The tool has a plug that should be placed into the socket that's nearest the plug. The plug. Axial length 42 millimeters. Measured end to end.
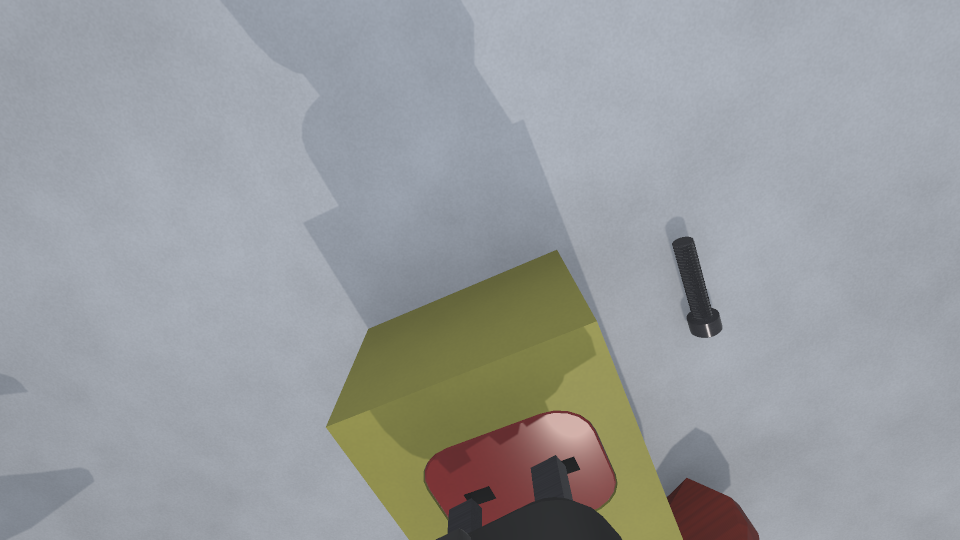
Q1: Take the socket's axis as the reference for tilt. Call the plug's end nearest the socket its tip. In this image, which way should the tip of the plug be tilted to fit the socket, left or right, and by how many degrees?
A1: Left, 2 degrees

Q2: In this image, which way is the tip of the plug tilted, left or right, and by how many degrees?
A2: Right, 2 degrees

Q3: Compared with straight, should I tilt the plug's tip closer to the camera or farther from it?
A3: Farther from the camera.

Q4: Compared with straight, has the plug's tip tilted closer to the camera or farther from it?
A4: Closer to the camera.

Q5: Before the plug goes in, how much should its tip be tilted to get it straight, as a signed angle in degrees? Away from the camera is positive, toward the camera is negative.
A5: +2°

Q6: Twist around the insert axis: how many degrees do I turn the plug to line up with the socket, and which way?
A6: 12°, clockwise

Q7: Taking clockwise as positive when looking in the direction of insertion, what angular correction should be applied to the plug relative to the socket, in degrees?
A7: 12°

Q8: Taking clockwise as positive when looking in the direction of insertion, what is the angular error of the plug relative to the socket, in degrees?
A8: -12°

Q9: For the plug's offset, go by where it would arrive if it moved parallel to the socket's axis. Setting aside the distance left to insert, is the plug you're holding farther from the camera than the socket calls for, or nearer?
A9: Nearer

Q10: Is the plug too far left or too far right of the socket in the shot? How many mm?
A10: Left, 3.7 mm

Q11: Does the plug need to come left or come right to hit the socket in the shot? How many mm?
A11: Right, 3.7 mm
